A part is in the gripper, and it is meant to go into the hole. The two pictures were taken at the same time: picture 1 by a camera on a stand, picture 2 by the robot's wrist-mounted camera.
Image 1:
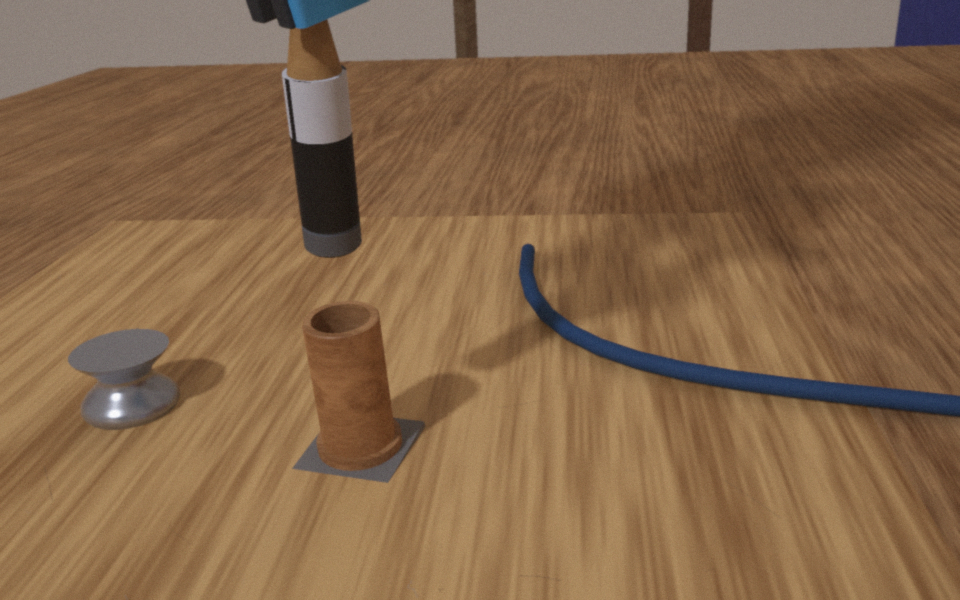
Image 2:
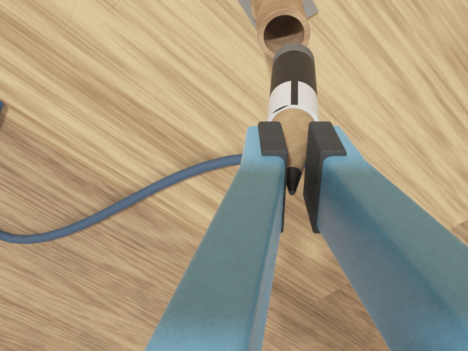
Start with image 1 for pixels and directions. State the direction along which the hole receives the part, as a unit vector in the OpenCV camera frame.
[0.07, 0.89, 0.46]
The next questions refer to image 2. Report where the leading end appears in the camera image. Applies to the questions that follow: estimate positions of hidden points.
(293, 62)
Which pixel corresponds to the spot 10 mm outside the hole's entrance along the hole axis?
(285, 44)
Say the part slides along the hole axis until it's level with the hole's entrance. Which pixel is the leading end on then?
(288, 40)
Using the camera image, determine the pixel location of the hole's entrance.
(283, 35)
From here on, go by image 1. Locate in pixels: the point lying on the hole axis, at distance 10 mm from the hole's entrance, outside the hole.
(336, 289)
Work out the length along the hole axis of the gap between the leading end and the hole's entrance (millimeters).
22.9
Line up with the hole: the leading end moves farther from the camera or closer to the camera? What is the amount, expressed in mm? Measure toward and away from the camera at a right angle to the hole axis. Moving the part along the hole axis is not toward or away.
3.1 mm closer
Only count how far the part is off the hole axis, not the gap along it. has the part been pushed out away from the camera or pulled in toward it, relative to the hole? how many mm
pushed out away from the camera, 3.1 mm
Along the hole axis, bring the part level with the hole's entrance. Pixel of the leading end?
(343, 313)
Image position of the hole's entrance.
(340, 318)
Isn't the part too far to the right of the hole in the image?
Yes
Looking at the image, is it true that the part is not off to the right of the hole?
No
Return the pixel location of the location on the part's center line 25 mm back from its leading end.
(324, 167)
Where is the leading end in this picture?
(333, 245)
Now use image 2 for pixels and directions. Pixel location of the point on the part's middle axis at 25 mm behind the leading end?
(293, 89)
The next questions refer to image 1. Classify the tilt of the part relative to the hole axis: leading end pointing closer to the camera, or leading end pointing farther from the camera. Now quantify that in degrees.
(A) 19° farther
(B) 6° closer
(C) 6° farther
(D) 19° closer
C
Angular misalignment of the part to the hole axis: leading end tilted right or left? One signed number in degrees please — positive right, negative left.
-2
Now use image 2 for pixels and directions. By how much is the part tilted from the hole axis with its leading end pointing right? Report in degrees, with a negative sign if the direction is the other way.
+6
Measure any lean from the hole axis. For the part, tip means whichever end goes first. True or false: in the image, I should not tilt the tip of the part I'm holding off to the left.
False
